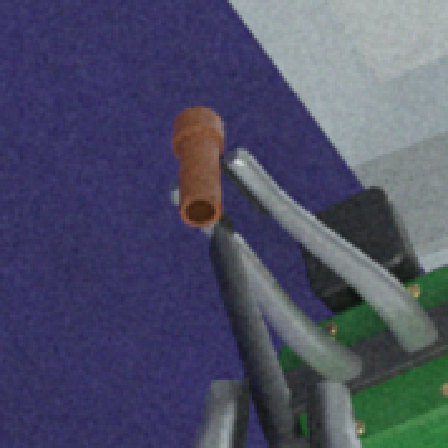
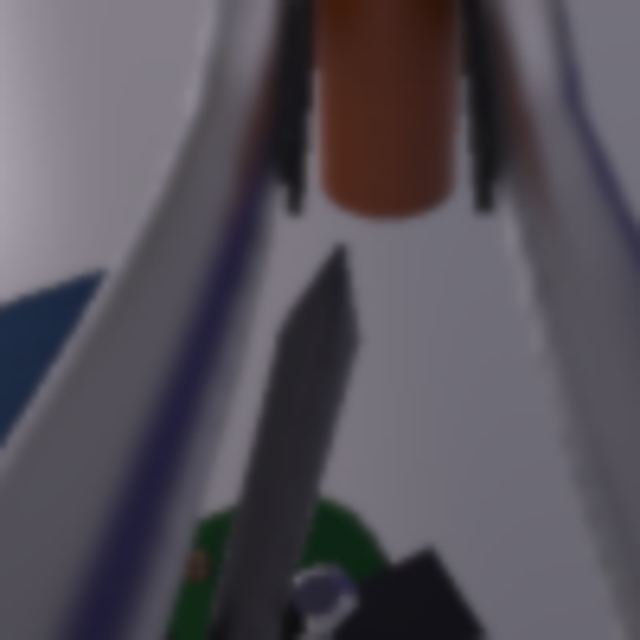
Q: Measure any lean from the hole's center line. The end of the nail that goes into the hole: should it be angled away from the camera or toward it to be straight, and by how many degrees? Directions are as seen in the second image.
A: Away from the camera, 2°
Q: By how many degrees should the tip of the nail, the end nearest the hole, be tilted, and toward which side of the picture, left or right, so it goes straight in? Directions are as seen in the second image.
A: 10° to the left
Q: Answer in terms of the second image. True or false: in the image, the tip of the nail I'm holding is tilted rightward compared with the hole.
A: True
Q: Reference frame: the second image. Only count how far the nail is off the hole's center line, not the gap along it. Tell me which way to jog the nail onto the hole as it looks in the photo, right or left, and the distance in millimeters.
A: Right, 3 millimeters
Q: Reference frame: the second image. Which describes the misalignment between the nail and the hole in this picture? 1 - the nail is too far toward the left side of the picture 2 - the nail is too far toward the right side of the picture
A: 1
